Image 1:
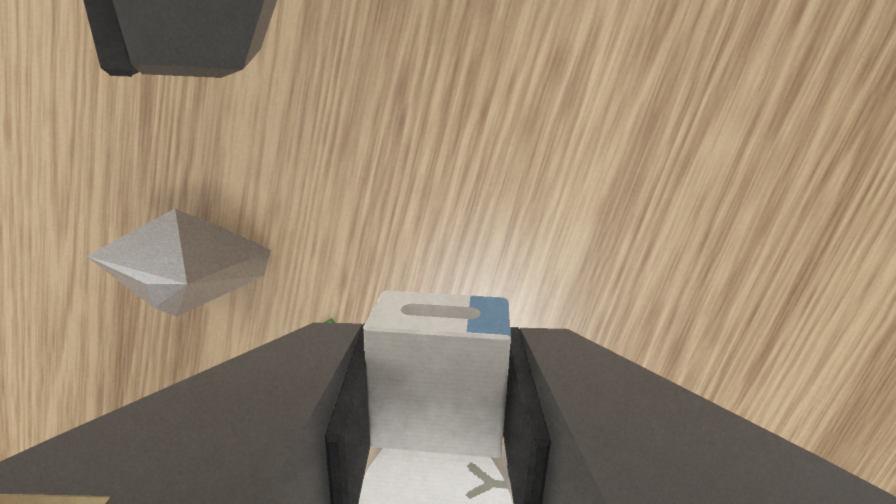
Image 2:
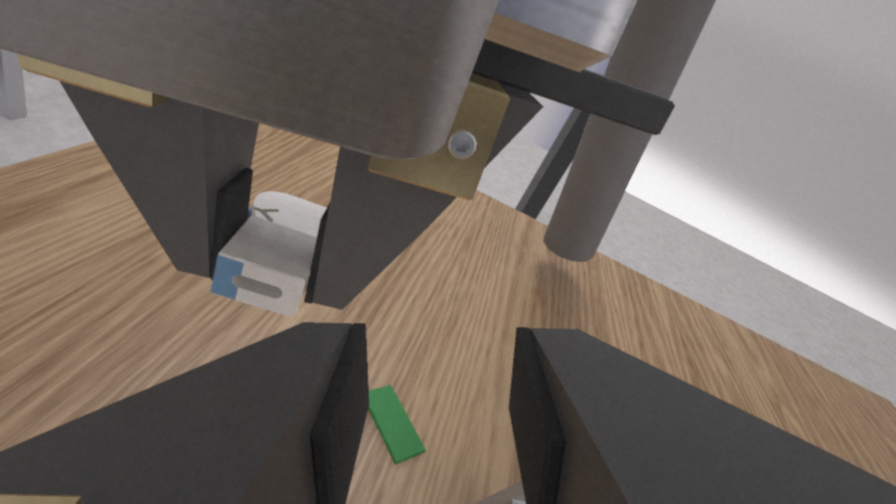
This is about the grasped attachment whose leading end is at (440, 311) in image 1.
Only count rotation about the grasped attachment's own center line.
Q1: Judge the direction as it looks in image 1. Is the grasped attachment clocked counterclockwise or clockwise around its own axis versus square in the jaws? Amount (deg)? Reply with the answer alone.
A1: Clockwise, 5°
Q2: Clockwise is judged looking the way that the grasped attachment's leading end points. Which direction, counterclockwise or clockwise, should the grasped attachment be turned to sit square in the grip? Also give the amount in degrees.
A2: Clockwise, 5°
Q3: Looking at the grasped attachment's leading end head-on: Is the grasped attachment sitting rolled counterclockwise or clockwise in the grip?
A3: Clockwise
